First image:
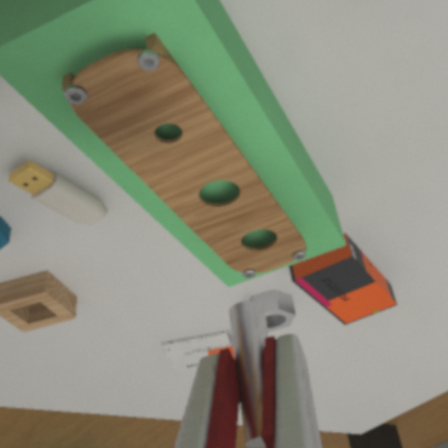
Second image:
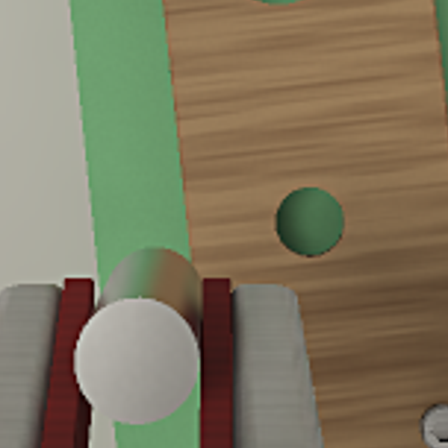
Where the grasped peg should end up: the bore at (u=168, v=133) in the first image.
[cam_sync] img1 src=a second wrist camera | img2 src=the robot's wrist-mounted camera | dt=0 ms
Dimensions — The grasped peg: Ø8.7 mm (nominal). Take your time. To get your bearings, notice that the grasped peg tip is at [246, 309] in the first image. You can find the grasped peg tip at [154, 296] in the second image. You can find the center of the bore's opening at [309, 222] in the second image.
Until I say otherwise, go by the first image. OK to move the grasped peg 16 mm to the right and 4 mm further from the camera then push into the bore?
No. That move goes the wrong way. Shift the grasped peg 16 mm to the left and 4 mm further from the camera. Then guide it straight in.
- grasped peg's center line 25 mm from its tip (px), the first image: [260, 410]
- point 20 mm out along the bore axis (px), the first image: [171, 181]
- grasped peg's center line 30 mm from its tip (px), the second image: [138, 356]
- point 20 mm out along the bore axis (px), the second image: [317, 243]
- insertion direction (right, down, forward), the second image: [0.01, 0.07, 1.00]
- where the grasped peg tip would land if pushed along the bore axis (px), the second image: [179, 209]
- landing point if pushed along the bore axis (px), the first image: [219, 120]
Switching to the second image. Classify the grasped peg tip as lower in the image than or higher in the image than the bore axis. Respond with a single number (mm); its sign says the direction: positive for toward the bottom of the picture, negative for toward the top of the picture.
-2
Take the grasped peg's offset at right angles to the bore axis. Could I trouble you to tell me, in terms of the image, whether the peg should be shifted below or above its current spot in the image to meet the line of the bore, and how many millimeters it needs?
Below, 2 mm
